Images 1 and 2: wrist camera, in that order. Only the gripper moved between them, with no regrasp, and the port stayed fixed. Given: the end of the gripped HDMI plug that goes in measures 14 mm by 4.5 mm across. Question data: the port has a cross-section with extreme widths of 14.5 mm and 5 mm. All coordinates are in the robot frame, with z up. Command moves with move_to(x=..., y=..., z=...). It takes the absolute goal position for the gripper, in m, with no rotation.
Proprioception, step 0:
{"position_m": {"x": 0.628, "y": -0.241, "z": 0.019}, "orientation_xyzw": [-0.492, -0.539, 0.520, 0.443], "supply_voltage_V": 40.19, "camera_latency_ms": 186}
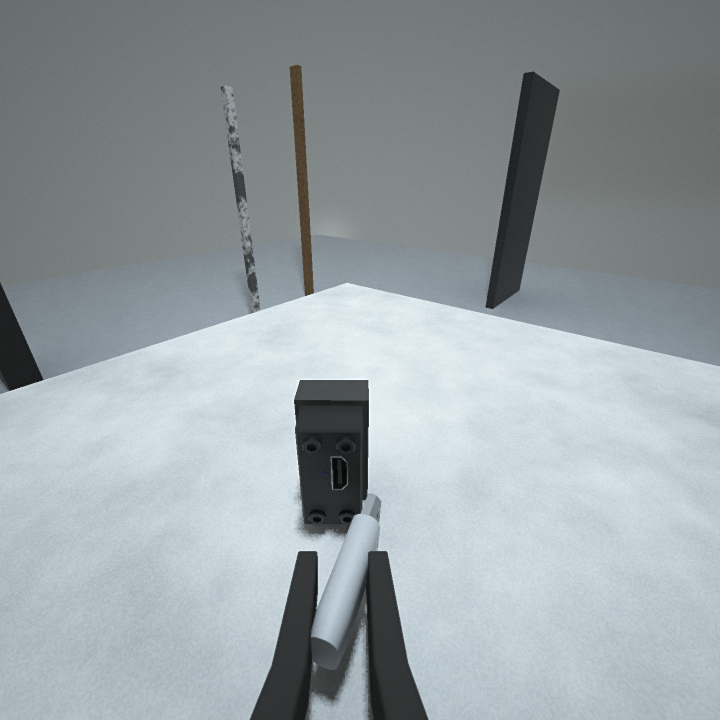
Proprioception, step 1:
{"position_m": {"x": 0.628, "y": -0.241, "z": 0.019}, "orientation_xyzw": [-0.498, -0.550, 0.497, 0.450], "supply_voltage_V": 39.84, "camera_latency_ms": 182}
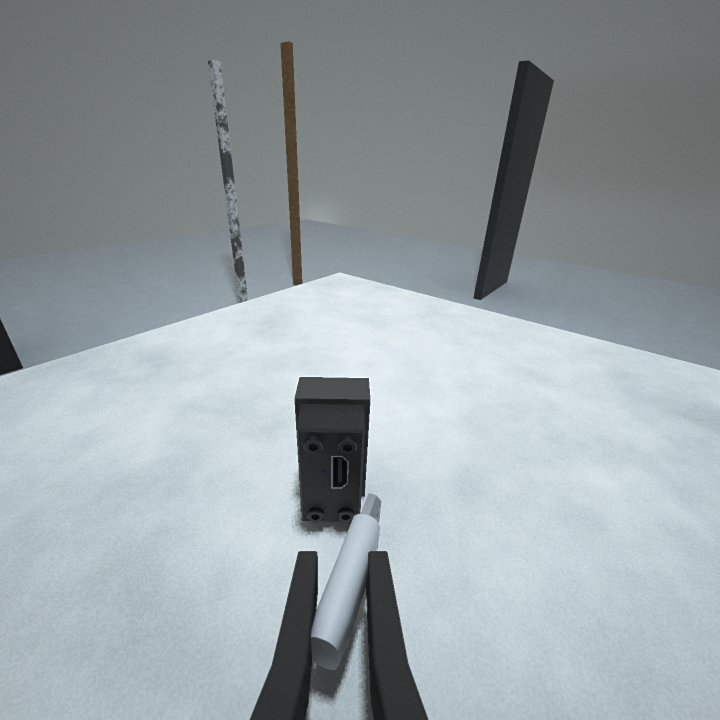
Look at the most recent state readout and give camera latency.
182 ms
